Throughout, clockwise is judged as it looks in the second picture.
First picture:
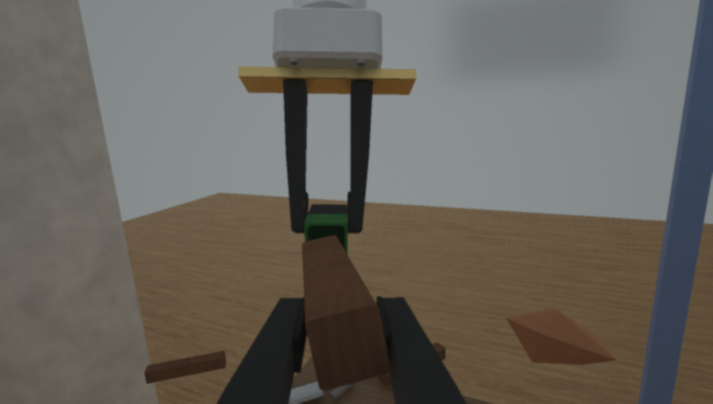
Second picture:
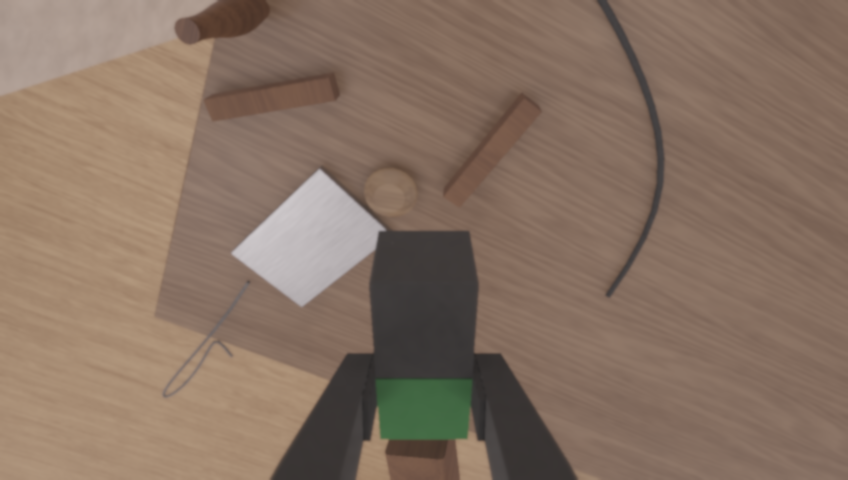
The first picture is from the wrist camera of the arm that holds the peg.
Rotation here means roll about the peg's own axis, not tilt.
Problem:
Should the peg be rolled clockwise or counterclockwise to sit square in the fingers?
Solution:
counterclockwise
